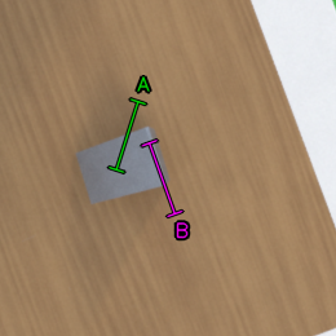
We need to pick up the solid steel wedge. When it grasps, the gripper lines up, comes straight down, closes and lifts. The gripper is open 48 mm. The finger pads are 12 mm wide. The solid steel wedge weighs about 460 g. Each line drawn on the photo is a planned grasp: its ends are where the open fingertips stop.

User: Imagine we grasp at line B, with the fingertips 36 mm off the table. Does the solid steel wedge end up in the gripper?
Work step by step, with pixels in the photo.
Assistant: Open fingertips: (149, 143) and (174, 213)
Way in: a finger hits the solid steel wedge at (145, 128).
Answer: No.
